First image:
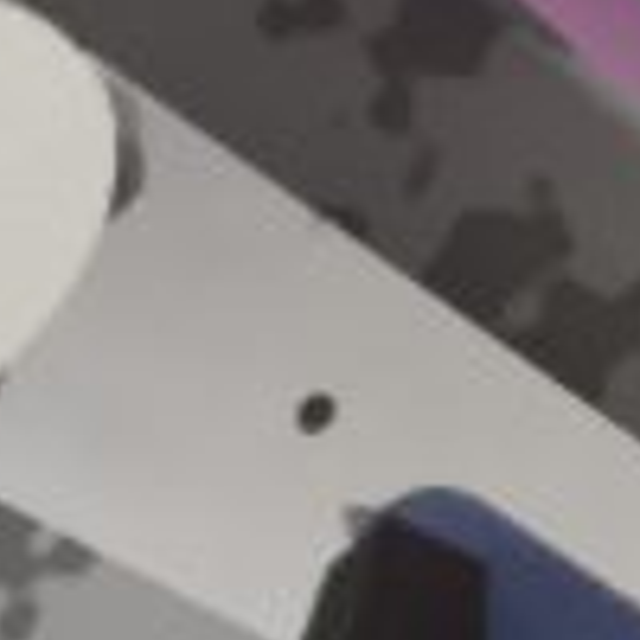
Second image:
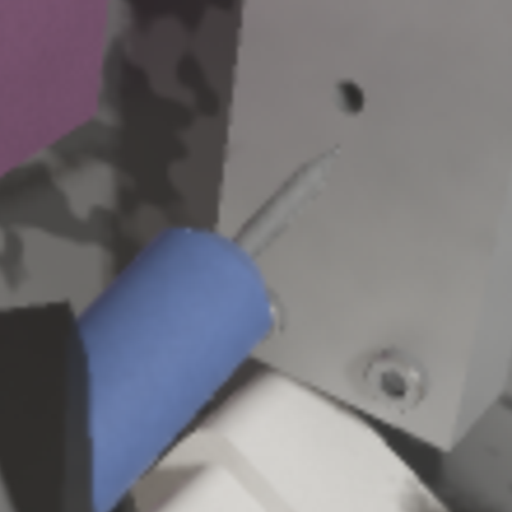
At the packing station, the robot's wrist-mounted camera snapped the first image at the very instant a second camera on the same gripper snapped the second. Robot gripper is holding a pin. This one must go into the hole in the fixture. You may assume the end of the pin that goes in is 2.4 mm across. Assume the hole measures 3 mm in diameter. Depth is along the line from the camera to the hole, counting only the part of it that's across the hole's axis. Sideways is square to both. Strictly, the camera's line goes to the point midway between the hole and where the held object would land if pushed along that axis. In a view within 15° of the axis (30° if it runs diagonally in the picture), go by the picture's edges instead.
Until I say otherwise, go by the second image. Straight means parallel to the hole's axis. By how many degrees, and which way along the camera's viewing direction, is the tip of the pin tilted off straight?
17° toward the camera
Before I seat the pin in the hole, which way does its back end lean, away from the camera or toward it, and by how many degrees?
Away from the camera, by 17 degrees.
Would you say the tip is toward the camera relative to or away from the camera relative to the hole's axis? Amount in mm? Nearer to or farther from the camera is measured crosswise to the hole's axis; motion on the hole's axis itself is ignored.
toward, 2.1 mm
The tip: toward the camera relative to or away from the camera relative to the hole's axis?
toward
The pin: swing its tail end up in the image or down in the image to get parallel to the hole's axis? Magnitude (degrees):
up, 7°
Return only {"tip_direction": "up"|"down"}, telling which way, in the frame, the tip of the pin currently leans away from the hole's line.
{"tip_direction": "up"}
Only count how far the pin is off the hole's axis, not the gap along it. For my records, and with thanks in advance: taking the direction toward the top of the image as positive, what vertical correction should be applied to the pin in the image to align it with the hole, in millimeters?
+2.7 mm
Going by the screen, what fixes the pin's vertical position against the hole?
Bring it higher
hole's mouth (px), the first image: [316, 413]
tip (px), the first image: [344, 509]
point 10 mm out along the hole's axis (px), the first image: [394, 480]
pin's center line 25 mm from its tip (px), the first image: [487, 624]
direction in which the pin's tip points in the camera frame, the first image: [-0.37, -0.14, 0.92]
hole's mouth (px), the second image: [347, 97]
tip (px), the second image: [338, 148]
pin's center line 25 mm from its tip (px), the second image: [135, 366]
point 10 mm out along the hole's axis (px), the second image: [284, 145]
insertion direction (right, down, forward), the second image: [0.61, -0.39, 0.69]
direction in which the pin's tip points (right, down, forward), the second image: [0.65, -0.61, 0.46]
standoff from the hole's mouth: 7.7 mm
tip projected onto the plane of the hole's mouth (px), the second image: [385, 111]
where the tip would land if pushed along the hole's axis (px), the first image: [286, 457]
